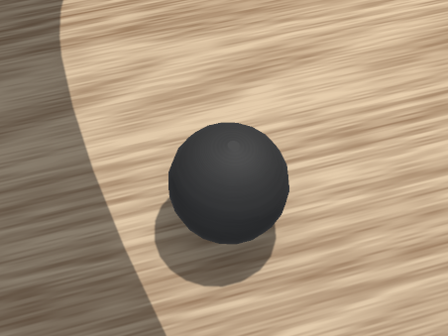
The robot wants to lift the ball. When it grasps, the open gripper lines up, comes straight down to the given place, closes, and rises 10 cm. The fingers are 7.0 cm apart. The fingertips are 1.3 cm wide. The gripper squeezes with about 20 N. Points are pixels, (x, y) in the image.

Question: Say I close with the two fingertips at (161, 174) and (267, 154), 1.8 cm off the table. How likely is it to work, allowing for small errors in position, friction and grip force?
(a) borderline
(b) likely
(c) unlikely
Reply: a
